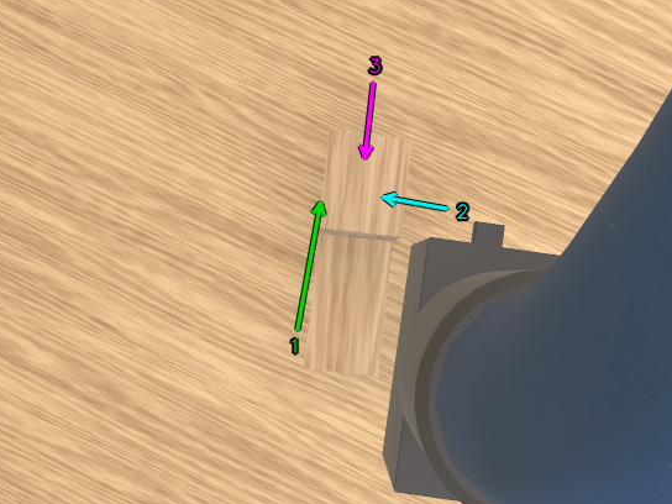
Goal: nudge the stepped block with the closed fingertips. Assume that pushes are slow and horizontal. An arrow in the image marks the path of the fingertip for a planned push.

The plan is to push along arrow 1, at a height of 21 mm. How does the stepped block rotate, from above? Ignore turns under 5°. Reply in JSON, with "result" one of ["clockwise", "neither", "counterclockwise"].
{"result": "clockwise"}
